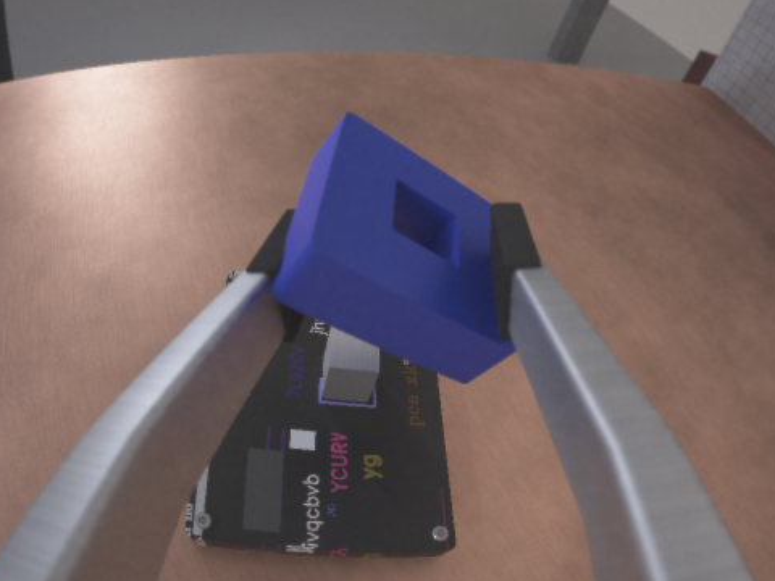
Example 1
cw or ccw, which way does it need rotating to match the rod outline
ccw
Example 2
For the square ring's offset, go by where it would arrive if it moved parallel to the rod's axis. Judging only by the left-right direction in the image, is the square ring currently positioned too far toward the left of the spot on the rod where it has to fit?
No
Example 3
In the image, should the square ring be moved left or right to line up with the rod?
Left
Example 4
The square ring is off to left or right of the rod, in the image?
Right
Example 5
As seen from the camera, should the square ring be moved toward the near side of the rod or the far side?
far
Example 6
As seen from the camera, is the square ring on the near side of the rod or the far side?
near
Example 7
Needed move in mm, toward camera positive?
-1.4 mm
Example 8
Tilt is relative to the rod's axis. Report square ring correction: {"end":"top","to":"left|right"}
{"end":"top","to":"left"}
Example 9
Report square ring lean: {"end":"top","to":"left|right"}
{"end":"top","to":"right"}
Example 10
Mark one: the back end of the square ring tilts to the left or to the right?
right
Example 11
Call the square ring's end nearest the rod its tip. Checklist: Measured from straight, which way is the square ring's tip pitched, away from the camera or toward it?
The tip is pitched 6° toward the camera.
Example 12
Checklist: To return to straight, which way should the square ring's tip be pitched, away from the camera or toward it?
The tip should be pitched 6° away from the camera.
